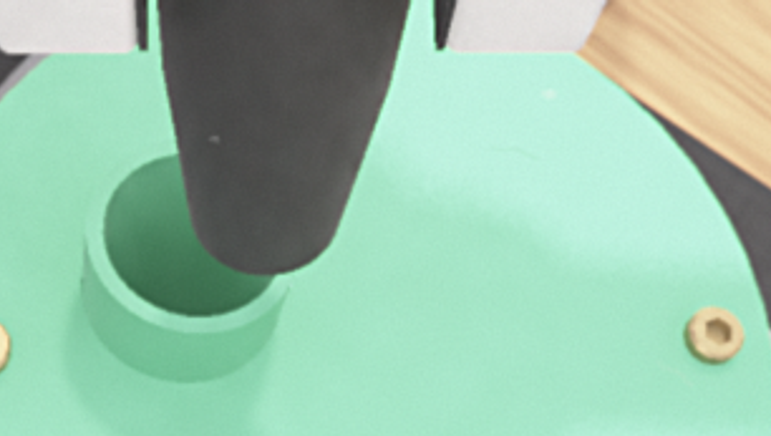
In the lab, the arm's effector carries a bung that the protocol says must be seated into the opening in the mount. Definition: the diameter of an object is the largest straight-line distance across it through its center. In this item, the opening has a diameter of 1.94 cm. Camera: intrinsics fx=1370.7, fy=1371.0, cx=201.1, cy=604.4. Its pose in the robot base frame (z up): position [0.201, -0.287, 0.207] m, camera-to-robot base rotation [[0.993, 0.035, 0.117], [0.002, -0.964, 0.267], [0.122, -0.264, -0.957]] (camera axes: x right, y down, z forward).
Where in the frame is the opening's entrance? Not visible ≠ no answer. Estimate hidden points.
[194, 234]
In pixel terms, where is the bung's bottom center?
[265, 207]
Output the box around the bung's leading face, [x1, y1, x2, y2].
[189, 141, 341, 276]
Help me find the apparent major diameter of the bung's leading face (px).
153
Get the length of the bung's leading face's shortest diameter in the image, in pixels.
134
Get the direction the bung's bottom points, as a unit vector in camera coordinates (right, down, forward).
[0.00, 0.27, 0.96]
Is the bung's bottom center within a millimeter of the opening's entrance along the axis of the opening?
No
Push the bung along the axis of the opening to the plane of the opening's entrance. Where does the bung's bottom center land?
[246, 268]
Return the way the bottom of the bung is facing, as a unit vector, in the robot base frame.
[0.12, 0.00, -0.99]
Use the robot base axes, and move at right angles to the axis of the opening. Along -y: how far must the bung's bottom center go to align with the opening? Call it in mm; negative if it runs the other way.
-3.7
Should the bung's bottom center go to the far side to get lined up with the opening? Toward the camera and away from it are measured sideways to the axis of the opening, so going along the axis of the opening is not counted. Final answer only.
Yes
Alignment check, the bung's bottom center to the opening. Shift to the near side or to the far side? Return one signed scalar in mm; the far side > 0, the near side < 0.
2.3
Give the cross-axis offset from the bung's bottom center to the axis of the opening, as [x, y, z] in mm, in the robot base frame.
[-5.6, 3.7, 0.0]
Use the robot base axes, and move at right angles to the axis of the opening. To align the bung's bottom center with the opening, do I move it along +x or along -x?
-x
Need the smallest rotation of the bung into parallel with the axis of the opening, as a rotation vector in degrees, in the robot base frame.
[0, 7, 0]
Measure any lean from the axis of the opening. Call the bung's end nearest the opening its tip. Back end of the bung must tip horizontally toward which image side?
Right
